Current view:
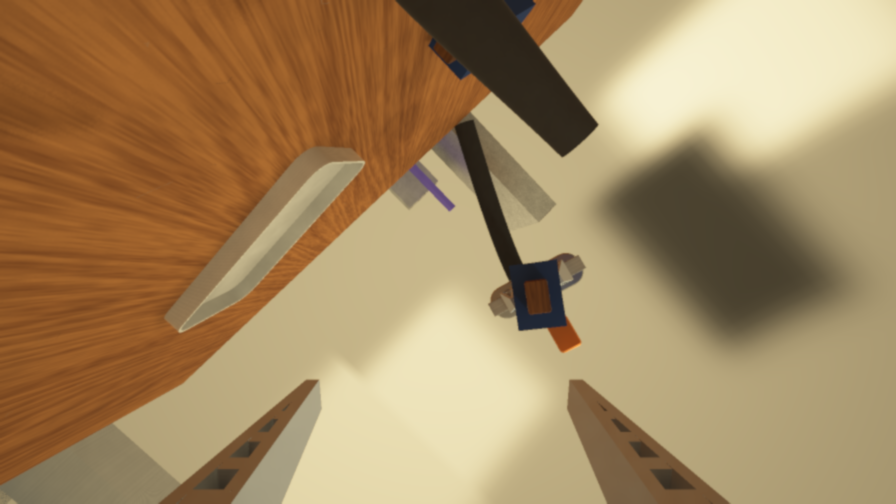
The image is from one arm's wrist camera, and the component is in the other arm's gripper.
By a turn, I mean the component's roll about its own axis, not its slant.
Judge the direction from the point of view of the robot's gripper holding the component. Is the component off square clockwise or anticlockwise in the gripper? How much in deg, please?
21° anticlockwise
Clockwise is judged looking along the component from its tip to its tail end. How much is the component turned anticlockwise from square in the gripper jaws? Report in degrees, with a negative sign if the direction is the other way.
-21
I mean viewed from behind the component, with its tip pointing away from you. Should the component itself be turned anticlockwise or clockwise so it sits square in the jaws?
clockwise
